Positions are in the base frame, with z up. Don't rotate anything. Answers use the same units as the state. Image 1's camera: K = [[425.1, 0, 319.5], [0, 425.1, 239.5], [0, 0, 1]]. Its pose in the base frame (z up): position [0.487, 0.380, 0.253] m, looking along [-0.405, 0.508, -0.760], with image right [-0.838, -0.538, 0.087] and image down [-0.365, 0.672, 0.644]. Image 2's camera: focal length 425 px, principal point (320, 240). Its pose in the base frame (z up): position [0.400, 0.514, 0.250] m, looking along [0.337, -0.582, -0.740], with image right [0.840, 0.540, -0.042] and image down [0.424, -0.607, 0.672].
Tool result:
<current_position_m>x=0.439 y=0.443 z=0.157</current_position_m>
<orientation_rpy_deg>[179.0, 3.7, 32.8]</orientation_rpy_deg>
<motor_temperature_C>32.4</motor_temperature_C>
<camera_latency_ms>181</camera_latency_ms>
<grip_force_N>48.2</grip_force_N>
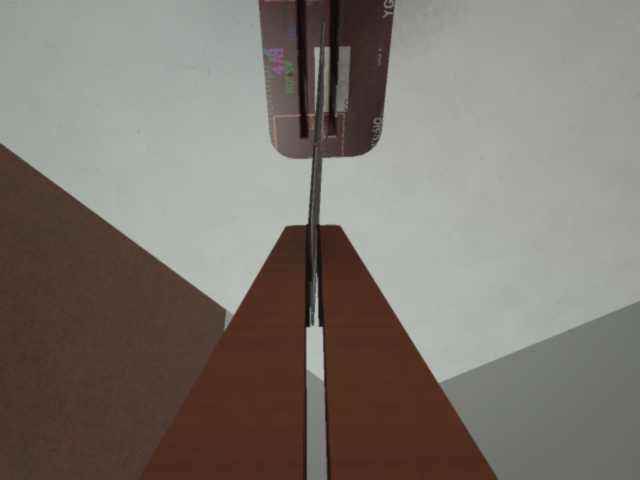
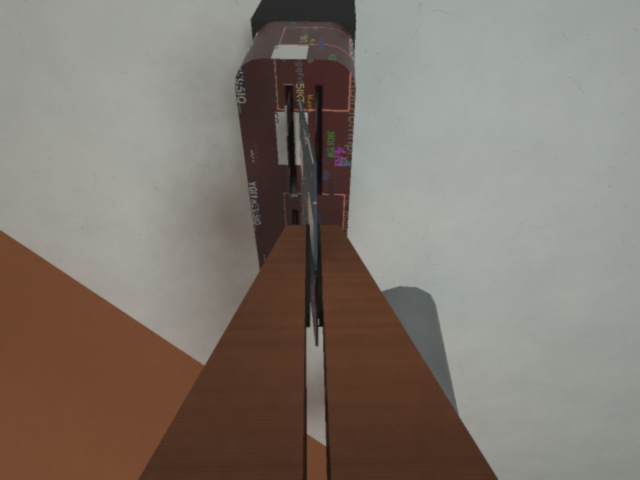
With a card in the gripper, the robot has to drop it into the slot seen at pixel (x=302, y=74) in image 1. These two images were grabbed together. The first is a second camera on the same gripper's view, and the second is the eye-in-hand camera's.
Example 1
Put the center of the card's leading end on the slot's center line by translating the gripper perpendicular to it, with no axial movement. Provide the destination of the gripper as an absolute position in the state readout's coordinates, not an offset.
x=0.445 y=0.446 z=0.157

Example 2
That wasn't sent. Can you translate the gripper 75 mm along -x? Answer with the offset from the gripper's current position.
x=-0.075 y=0.000 z=0.000
